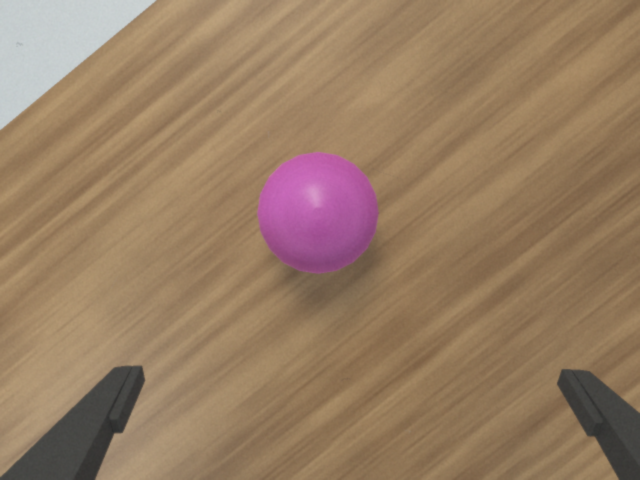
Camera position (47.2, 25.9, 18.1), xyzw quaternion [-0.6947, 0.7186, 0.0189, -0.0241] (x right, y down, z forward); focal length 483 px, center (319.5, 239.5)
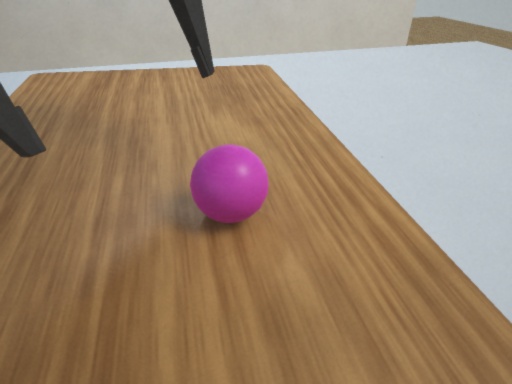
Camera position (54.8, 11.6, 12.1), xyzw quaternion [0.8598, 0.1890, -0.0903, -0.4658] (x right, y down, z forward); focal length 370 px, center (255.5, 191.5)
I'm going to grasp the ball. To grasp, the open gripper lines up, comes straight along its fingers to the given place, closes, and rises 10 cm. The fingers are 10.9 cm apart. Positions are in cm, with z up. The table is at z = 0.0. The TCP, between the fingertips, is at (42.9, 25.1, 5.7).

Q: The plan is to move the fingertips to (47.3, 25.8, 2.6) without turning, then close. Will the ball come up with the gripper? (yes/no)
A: yes

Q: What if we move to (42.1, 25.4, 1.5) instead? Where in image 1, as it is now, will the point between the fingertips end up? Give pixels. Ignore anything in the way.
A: (336, 356)
